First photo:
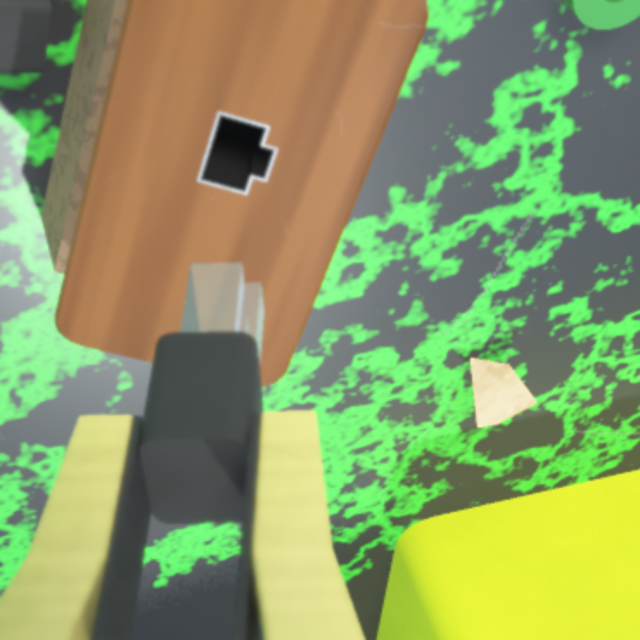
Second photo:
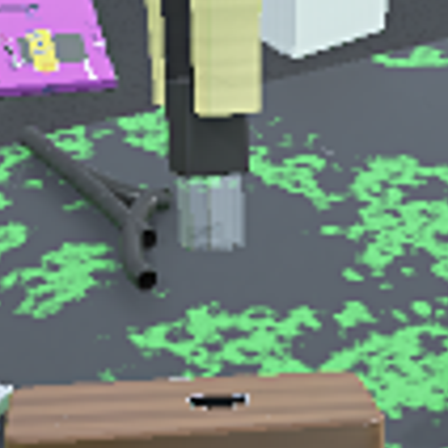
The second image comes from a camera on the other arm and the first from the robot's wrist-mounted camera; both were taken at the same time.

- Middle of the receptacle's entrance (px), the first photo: (233, 154)
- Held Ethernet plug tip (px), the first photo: (220, 296)
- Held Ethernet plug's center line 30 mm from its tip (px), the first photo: (200, 462)
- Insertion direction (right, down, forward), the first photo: [-0.03, -0.66, 0.75]
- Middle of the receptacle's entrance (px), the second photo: (218, 400)
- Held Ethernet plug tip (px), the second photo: (211, 245)
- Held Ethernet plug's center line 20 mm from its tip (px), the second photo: (208, 147)
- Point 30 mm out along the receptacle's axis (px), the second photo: (213, 264)
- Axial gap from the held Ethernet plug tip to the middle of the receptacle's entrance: 34.1 mm
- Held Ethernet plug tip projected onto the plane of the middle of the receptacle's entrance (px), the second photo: (217, 401)
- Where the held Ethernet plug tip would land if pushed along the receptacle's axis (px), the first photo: (238, 156)

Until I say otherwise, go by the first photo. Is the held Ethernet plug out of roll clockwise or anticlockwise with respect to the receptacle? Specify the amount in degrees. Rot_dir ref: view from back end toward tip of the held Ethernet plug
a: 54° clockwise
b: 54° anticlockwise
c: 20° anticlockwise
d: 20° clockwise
c

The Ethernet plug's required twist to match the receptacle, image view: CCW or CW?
CW

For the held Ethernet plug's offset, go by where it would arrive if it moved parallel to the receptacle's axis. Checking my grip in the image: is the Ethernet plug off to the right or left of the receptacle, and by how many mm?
Right, 0.8 mm

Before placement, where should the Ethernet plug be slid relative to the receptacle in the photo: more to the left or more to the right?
It should be slid more to the left.

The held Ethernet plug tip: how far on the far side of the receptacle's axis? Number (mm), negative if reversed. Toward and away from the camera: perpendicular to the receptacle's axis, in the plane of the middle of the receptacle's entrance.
0.3

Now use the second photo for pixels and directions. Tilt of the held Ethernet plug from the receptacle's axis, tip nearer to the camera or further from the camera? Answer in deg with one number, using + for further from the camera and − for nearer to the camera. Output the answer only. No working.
0

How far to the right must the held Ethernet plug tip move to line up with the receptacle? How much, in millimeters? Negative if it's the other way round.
0.1
